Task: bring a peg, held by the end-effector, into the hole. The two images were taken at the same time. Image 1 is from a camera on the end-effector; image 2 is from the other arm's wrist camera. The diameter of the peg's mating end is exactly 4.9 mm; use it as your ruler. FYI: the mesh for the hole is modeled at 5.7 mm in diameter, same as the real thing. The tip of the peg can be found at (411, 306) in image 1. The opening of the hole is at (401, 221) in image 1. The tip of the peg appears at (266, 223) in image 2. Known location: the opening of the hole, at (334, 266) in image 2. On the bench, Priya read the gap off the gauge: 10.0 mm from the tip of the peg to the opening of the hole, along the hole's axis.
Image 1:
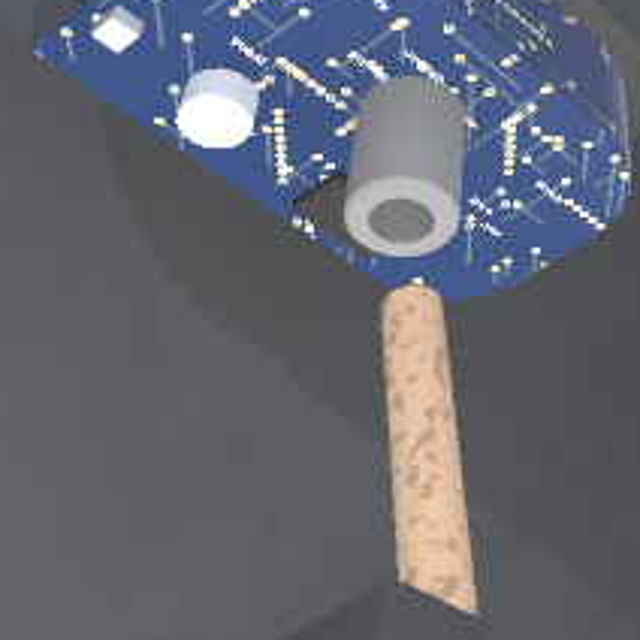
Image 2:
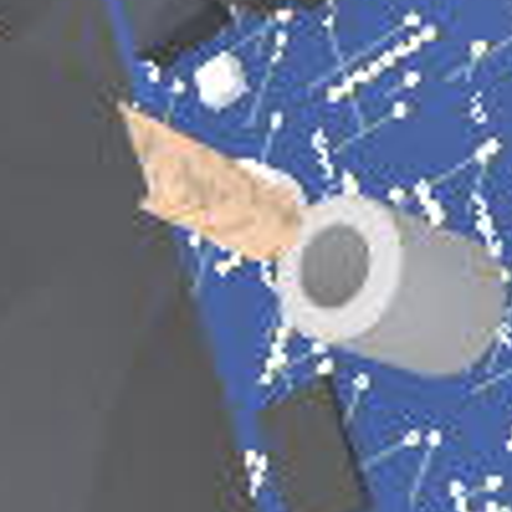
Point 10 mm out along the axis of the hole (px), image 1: (392, 314)
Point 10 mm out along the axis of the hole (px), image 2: (242, 233)
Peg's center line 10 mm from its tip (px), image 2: (186, 183)
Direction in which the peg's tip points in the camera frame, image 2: [0.47, 0.17, 0.86]
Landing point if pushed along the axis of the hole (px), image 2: (358, 257)
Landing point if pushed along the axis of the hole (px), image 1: (419, 212)

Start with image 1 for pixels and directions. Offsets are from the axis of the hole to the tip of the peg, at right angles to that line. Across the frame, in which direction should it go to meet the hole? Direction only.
left

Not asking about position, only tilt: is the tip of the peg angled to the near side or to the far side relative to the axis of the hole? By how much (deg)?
Far side, 4 degrees

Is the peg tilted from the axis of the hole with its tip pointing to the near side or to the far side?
Far side

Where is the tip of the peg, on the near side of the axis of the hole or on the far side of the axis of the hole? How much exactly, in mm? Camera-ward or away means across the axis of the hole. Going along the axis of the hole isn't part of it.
Near side, 1.2 mm

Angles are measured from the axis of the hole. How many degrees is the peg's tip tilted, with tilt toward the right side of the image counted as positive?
-8°

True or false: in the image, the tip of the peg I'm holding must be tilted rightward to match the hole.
True
